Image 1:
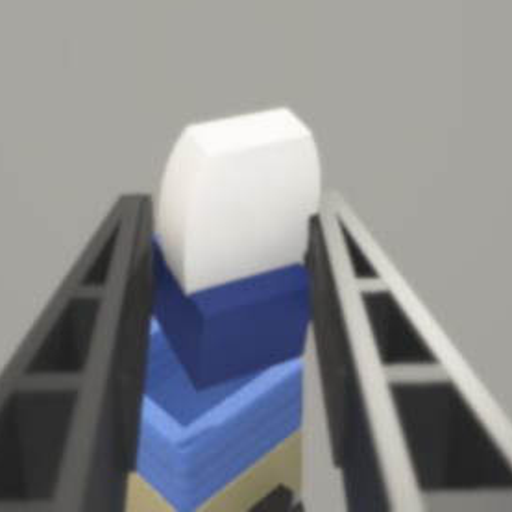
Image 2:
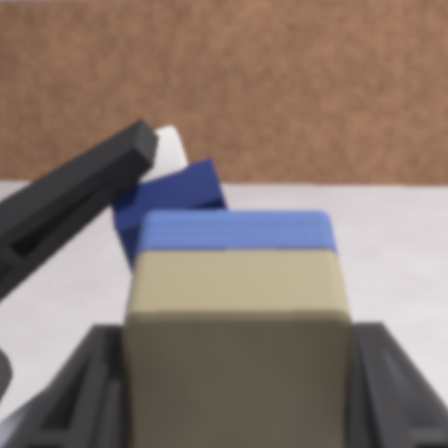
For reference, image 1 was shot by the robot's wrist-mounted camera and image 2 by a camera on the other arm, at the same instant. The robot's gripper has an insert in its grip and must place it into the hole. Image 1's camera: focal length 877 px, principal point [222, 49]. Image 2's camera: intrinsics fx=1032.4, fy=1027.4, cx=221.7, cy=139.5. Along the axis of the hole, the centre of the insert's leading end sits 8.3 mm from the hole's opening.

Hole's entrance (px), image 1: [191, 362]
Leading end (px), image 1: [223, 334]
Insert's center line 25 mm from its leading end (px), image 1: [244, 167]
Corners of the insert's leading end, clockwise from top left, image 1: [150, 311], [245, 284], [299, 358], [197, 392]
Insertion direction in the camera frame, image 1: [0.02, 0.93, 0.37]
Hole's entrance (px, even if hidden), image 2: [237, 292]
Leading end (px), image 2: [185, 260]
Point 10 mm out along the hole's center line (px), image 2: [236, 254]
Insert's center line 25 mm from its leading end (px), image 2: [167, 181]
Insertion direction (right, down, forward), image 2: [-0.01, 0.35, -0.94]
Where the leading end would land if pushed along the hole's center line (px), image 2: [182, 292]
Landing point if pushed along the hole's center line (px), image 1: [224, 387]
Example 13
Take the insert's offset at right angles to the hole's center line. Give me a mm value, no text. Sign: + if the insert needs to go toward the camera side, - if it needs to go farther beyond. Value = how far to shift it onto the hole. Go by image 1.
-5
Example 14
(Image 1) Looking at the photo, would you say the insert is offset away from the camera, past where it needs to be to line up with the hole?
No
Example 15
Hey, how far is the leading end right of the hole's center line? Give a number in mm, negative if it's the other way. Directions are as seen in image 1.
4
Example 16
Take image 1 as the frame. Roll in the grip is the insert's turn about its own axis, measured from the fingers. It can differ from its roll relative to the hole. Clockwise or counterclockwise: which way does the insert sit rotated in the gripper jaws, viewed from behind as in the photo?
Counterclockwise
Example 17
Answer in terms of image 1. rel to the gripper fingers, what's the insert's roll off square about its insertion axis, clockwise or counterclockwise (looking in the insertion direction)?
counterclockwise
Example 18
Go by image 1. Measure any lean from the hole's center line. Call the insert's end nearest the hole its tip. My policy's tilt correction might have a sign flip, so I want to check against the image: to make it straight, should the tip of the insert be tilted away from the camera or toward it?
The tip should be tilted toward the camera.
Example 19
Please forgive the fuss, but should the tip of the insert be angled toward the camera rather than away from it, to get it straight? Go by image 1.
Yes
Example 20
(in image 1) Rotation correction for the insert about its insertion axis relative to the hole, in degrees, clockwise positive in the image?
-15.6
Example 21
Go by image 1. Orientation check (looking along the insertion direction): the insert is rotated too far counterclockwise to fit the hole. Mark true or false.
False
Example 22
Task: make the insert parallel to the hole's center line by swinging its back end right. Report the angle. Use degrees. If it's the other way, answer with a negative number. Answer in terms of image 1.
-6.5
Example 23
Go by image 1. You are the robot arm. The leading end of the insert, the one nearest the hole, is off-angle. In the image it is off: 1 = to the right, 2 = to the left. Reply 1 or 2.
2
